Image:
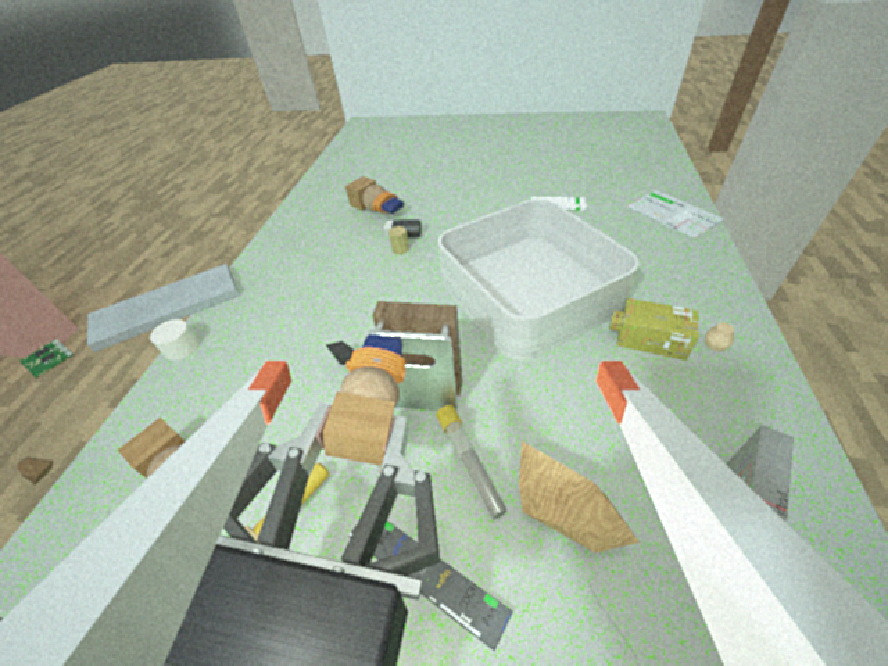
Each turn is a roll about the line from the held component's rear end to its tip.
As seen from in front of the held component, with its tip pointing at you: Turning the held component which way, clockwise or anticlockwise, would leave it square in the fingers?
clockwise
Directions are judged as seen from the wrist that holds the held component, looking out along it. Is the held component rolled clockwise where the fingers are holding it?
yes
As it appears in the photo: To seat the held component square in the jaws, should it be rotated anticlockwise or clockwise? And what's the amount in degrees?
anticlockwise, 10 degrees
